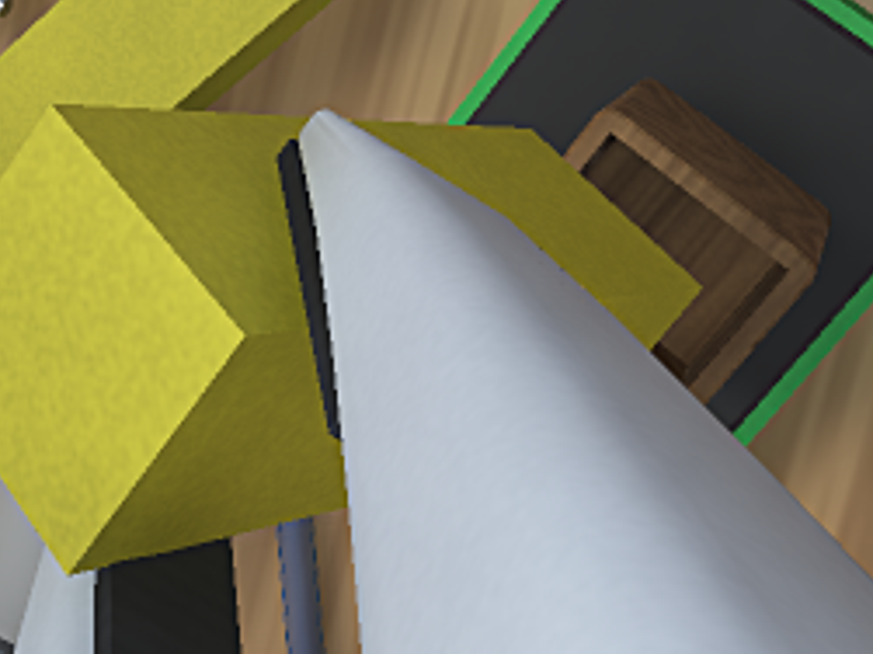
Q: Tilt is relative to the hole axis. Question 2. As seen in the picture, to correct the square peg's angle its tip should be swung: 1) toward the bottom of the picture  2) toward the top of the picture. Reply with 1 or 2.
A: 2

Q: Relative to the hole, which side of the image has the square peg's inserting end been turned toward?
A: Right

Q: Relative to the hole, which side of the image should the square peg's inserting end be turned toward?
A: Left

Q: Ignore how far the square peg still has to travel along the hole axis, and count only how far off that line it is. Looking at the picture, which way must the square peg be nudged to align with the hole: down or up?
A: Down

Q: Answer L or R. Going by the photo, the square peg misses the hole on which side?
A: L

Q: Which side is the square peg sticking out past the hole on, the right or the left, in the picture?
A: left
